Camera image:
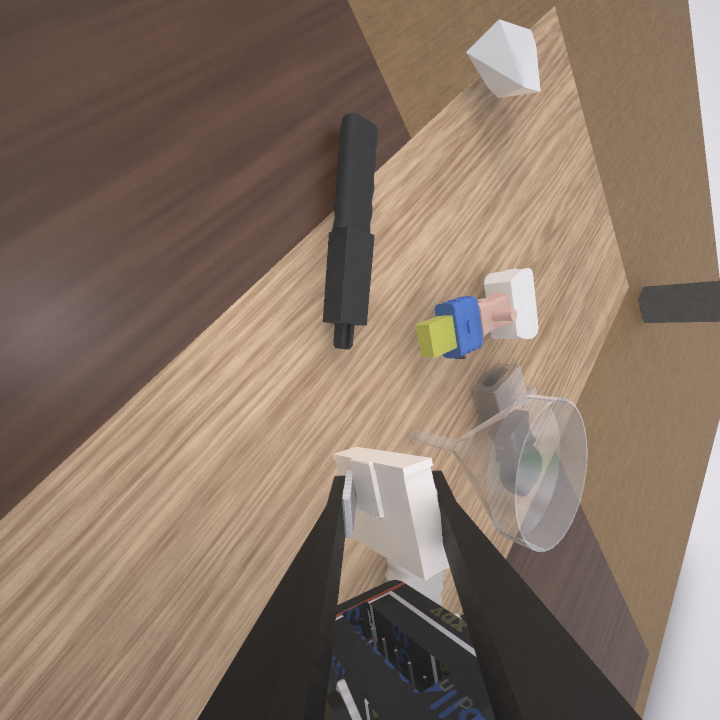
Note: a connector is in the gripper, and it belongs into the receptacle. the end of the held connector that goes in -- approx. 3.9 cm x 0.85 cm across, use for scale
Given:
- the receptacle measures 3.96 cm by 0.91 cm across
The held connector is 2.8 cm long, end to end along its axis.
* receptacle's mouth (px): [388, 638]
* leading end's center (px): [394, 550]
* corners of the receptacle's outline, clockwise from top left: [340, 613], [366, 601], [452, 672], [420, 693]
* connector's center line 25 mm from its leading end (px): [377, 465]
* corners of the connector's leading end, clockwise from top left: [351, 538], [373, 528], [451, 567], [425, 582]
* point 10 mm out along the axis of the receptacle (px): [382, 600]
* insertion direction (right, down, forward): [0.16, 0.99, -0.05]
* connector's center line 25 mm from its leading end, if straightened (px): [380, 464]
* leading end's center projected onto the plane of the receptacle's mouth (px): [405, 616]
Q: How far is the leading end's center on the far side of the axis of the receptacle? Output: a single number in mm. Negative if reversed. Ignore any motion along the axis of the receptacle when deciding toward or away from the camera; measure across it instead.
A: 8.2
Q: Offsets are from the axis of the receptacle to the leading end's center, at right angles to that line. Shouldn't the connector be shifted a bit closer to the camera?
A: Yes
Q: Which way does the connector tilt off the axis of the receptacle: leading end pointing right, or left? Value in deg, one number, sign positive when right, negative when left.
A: 2.3
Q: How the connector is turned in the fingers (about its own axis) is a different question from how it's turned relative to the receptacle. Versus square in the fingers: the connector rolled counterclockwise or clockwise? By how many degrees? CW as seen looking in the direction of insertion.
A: counterclockwise, 31.5°
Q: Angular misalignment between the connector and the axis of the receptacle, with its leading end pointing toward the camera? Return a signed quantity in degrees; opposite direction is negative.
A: -1.2
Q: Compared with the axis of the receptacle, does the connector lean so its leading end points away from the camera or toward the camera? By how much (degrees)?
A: away, 1.2°
